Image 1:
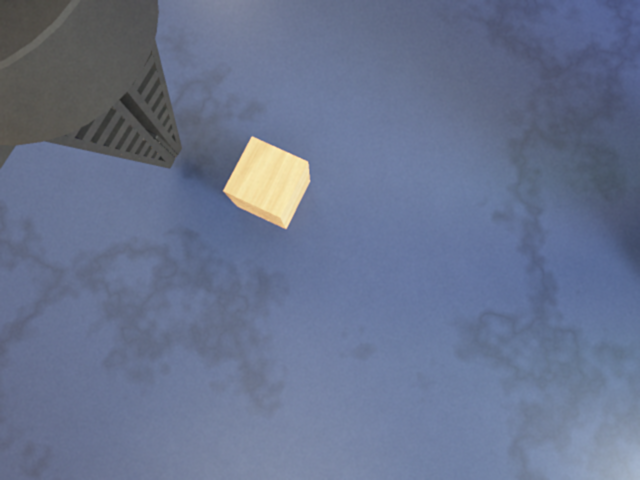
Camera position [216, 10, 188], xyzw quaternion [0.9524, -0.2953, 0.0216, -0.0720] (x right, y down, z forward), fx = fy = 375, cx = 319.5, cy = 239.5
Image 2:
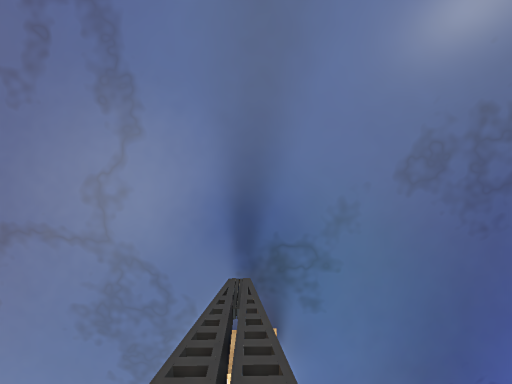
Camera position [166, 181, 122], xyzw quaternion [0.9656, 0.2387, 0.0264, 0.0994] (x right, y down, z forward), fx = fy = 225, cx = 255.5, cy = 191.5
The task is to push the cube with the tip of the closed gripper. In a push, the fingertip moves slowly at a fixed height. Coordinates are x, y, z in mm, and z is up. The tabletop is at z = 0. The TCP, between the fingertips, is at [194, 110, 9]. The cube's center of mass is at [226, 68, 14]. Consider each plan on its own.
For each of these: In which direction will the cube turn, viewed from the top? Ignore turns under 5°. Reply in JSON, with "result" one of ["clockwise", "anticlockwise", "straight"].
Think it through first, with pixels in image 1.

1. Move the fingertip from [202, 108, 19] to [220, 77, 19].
Center of mass: [270, 185]
Path: [178, 141] to [247, 173]
The line of the push goes through the center of mass.
That leaves almost no lever to turn it.
Answer: {"result": "straight"}

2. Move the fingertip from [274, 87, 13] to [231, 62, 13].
Center of mass: [270, 185]
Path: [328, 102] to [284, 189]
Looking along the push, its line passes 7 mm left of the center of mass.
Pushing on the left turns it clockwise.
Answer: {"result": "clockwise"}
